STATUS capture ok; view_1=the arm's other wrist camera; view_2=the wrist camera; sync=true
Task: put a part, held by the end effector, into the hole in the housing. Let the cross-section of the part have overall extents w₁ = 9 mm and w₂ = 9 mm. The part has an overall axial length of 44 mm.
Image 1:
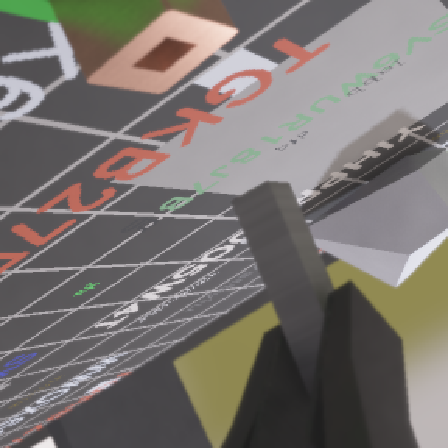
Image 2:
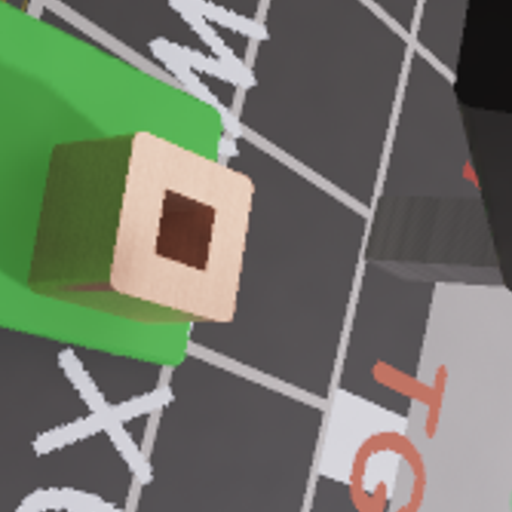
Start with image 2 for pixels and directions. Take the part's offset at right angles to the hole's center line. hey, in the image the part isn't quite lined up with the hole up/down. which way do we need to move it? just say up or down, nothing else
up
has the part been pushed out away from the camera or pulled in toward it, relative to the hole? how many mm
pushed out away from the camera, 8.6 mm
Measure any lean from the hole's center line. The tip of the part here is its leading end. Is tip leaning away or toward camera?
away
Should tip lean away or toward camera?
toward
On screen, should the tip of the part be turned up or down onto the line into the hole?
down
